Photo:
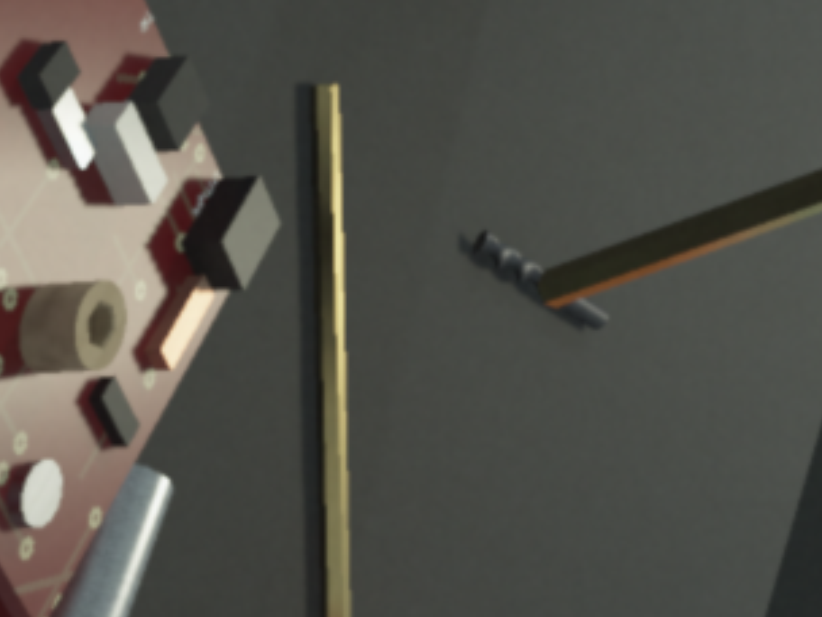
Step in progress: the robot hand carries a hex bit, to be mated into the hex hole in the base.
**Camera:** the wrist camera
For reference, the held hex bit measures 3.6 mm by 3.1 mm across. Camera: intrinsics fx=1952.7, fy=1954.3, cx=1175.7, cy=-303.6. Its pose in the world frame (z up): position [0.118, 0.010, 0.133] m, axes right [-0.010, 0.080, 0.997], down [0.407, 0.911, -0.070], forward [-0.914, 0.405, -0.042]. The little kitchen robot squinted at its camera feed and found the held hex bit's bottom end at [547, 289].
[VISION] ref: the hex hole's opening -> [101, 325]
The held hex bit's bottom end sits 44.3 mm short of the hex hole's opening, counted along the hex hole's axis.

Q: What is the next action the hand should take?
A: Swing the hex bit's rear end 14 degrees down in the image and 14 degrees away from the camera, pivoting on its tip. Move the hex bit 1 mm down in the image and 4 mm away from the camera. Then guide it straight in.

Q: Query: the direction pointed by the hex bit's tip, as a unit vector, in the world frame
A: [-0.02, 0.34, -0.94]

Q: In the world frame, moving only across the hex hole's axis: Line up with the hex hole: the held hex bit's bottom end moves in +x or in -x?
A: -x

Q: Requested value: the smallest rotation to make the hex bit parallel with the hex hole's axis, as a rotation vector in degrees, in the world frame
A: [-20, -1, 0]

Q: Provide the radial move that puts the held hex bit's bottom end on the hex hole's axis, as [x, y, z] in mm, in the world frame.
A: [-2.6, 3.2, 0.0]

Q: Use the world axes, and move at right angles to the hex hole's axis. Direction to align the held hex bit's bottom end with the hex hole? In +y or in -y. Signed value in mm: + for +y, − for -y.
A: 3
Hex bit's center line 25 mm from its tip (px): [785, 203]
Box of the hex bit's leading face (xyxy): [536, 271, 558, 307]
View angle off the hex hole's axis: 59 degrees
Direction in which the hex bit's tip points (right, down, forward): [-0.91, 0.37, 0.19]
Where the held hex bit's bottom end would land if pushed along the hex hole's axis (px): [76, 317]
